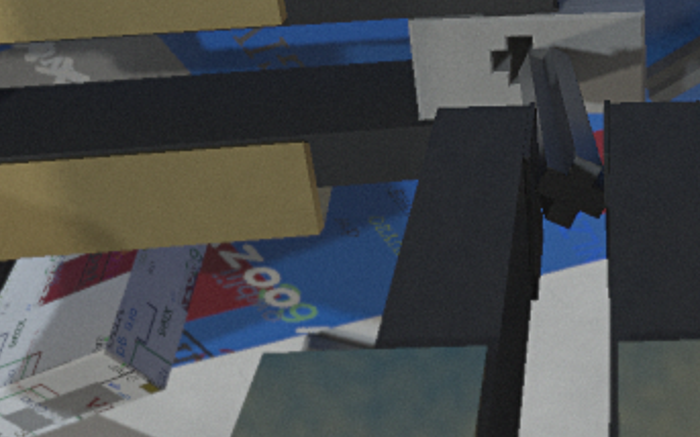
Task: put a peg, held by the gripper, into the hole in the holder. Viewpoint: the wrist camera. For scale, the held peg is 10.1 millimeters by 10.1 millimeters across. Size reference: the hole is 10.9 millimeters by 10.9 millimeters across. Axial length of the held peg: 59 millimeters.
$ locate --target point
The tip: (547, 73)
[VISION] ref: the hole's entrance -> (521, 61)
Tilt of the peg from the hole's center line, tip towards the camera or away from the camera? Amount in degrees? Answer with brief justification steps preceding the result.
Tip at (547, 73)
50 mm back along its center line: (568, 170)
If it were straight, that would be at (539, 264)
The difference has a component of 83.0 px towards the camera
At about 5.26 px/mm, that's 83.0 / 5.26 = 15.8 mm
Its tail end leans asin(15.8 / 50) = 18° that way, so its tip points away from the camera
Answer: Away, 18°
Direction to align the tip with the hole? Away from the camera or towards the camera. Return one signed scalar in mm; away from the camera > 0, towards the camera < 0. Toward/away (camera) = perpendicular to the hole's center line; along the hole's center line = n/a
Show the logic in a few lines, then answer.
Tip at (547, 73), hole at (521, 61)
Gap along the axis ≈ 2.4 mm
Pushed straight in, it lands at (547, 66)
Its miss has a component of 3.8 px away from the camera
Scale that way ≈ 4.42 px/mm
Offset = 3.8 / 4.42 = 0.9 mm
Answer: -0.9
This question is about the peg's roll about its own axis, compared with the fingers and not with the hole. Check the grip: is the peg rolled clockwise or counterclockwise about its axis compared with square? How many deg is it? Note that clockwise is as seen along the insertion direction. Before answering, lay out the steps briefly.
Across its tip, its midline runs from (523, 62) to (571, 84)
Square in the fingers, that would run from (520, 75) to (573, 72)
So it's rolled about 29° clockwise
Answer: Clockwise, 29°
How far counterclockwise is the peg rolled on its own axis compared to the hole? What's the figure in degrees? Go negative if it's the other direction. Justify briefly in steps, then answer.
Across its tip, its midline runs from (523, 62) to (571, 84)
Matched to the hole, that would run from (520, 75) to (573, 71)
So it's rolled about 30° clockwise
Answer: -30
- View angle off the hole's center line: 34°
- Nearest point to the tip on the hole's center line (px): (520, 68)
